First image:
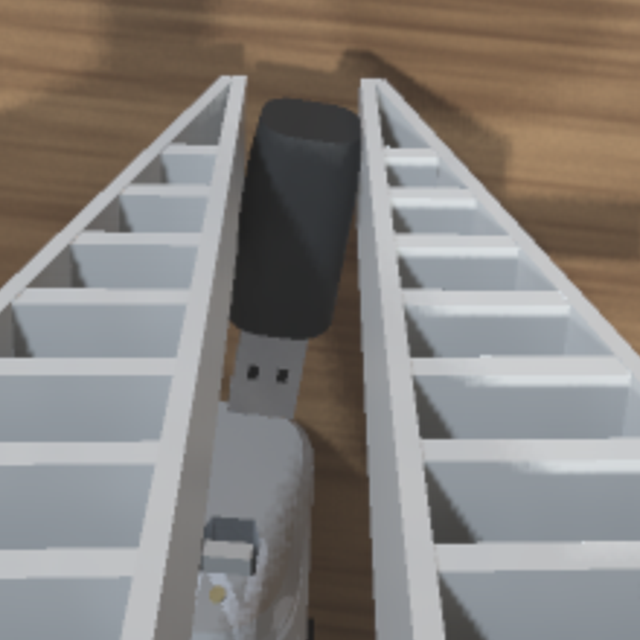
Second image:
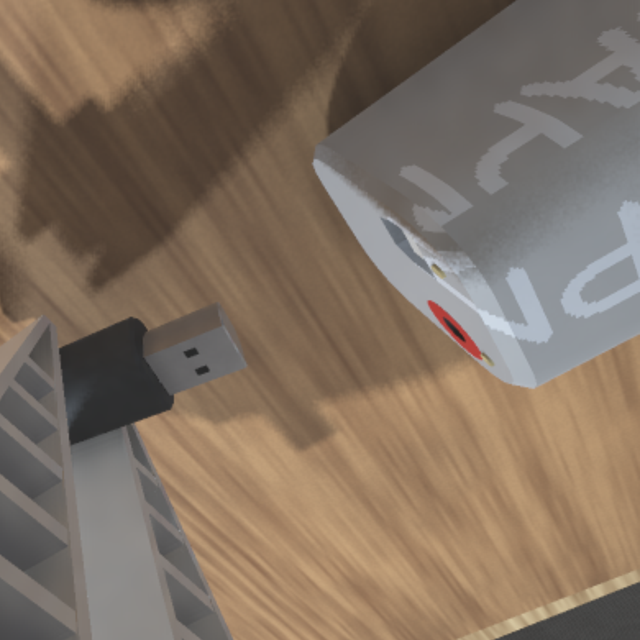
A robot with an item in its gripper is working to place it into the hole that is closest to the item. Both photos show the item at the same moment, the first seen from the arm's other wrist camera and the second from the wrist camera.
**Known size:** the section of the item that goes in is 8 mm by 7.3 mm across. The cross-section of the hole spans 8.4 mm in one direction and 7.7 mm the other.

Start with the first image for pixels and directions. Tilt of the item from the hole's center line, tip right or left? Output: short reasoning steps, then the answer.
Tip at (261, 396)
30 mm back along its center line: (303, 170)
If it were straight, that would be at (266, 186)
The difference has a component of 37.6 px right
At about 8.51 px/mm, that's 37.6 / 8.51 = 4.4 mm
Its back end leans asin(4.4 / 30) = 8° that way, so its tip points left
=> left

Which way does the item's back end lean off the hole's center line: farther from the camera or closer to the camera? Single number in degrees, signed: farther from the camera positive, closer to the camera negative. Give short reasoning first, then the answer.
If it were straight, the item would be seen about 45° from end-on
It's seen about 53° from end-on
Its back end leans 53 - 45 = 8° farther from the camera, so its tip points closer to the camera
=> 8

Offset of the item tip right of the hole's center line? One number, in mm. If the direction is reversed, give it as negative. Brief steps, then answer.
Tip at (261, 396), hole at (227, 545)
Gap along the axis ≈ 24.5 mm
Pushed straight in, it lands at (257, 548)
Its miss has a component of 29.8 px right
Scale that way ≈ 7.73 px/mm
Offset = 29.8 / 7.73 = 3.9 mm
=> 3.9

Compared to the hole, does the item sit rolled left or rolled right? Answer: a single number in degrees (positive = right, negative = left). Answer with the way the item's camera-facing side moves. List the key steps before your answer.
Across its tip, its midline runs from (229, 392) to (293, 400)
Matched to the hole, that would run from (229, 390) to (292, 402)
So it's rolled about 6° right
=> 6
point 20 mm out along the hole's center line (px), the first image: (229, 422)
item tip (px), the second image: (231, 330)
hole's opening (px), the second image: (405, 244)
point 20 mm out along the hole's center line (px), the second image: (272, 328)
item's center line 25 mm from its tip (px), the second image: (79, 390)
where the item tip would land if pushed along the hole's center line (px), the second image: (394, 224)
